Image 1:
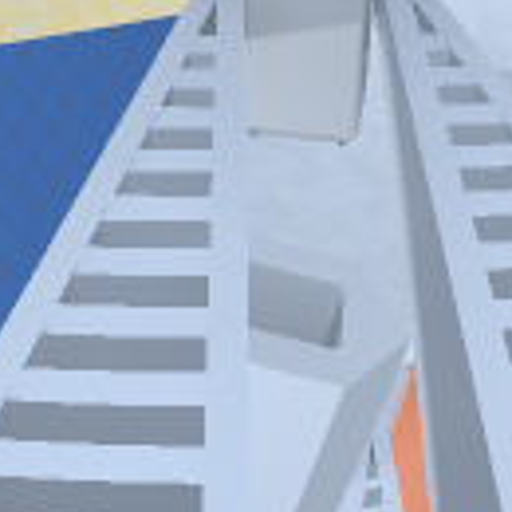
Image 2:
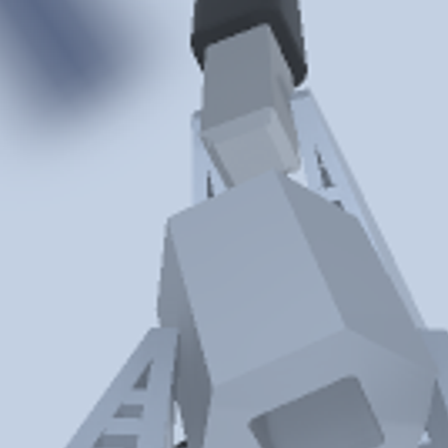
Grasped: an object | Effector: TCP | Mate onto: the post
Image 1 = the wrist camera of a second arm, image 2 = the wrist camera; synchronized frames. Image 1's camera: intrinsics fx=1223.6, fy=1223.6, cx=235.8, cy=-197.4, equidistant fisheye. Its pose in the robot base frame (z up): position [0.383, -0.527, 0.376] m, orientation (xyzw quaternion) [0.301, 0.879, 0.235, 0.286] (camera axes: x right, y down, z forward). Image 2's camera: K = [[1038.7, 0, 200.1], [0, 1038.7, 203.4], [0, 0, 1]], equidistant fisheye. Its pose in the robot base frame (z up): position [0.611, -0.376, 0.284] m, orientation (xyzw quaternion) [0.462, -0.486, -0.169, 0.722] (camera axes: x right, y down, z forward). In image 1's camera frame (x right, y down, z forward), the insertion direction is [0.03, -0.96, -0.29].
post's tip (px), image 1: (303, 117)
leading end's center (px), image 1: (289, 303)
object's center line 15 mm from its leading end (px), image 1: (259, 392)
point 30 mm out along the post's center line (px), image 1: (290, 322)
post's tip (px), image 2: (250, 157)
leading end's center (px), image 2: (256, 263)
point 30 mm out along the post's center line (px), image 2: (251, 274)
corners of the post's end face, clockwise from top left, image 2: (206, 142), (268, 119), (294, 172), (233, 194)
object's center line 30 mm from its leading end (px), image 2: (312, 414)
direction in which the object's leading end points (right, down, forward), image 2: [-0.17, -0.53, 0.83]
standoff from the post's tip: 26 mm
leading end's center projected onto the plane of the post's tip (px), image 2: (254, 165)
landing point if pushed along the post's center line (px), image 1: (301, 125)
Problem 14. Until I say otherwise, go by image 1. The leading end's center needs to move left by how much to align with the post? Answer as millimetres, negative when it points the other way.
0
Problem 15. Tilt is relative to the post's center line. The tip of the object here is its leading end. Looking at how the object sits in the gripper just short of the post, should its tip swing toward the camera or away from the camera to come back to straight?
Its tip should swing 3.2° toward the camera.
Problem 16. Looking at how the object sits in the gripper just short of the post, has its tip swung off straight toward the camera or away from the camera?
Its tip has swung 3.2° away from the camera.
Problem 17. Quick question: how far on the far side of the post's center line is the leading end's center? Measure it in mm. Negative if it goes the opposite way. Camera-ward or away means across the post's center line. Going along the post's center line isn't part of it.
-2
